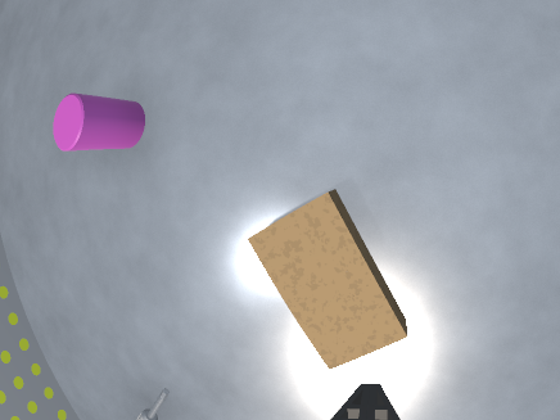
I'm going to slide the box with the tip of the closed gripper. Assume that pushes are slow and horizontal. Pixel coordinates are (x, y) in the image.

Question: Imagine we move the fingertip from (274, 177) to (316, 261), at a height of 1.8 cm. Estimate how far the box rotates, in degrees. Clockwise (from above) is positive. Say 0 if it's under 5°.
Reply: 0
